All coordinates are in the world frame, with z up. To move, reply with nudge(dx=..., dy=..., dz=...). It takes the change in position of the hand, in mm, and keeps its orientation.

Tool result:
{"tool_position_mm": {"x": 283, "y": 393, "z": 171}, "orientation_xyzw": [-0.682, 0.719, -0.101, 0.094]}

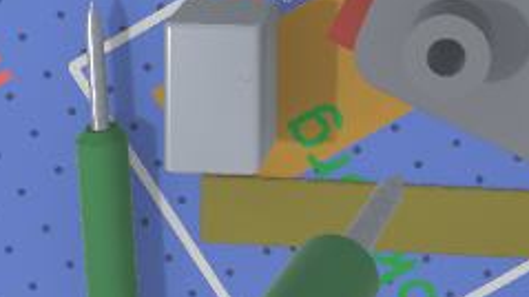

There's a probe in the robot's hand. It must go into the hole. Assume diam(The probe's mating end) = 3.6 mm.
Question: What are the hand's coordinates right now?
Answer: {"x": 283, "y": 393, "z": 171}
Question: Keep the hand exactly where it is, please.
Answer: nudge(dx=0, dy=0, dz=0)
